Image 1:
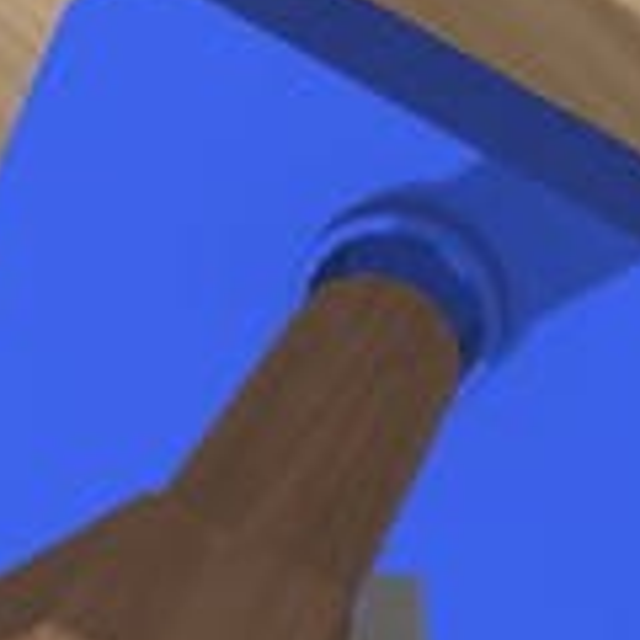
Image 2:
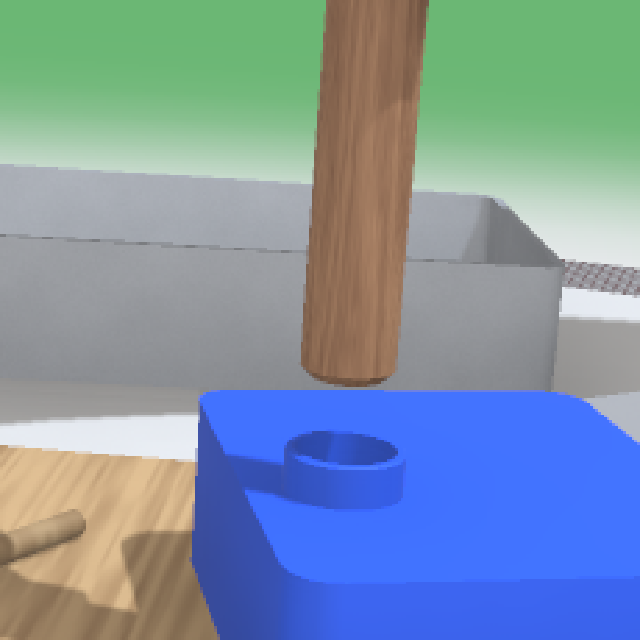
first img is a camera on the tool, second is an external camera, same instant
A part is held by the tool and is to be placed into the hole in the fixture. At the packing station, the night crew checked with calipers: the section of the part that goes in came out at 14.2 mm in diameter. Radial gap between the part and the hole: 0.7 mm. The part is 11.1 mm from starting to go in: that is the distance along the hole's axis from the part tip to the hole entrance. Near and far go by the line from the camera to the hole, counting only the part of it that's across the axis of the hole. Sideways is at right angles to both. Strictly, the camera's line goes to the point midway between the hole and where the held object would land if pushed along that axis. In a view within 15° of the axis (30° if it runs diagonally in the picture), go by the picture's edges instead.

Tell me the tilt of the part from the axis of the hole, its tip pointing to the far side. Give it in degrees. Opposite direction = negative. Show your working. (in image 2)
If it were straight, the part would be seen about 75° from end-on
It's seen about 75° from end-on
Its back end leans 75 - 75 = 0°
So: 0
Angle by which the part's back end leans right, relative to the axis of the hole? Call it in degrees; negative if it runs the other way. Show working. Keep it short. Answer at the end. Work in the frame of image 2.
Tip at [347, 376]
50 mm back along its center line: [374, 32]
If it were straight, that would be at [372, 32]
The difference has a component of 1.6 px right
At about 7.15 px/mm, that's 1.6 / 7.15 = 0.2 mm
Its back end leans asin(0.2 / 50) = 0° that way
So: 0
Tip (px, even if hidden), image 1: [376, 354]
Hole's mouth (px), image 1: [393, 320]
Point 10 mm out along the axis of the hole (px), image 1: [373, 354]
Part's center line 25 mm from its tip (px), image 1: [315, 456]
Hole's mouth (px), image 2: [345, 448]
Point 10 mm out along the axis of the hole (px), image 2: [350, 383]
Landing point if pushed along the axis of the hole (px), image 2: [341, 447]
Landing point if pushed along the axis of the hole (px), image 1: [398, 315]
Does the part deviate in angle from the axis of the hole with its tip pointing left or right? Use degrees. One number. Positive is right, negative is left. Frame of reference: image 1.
0
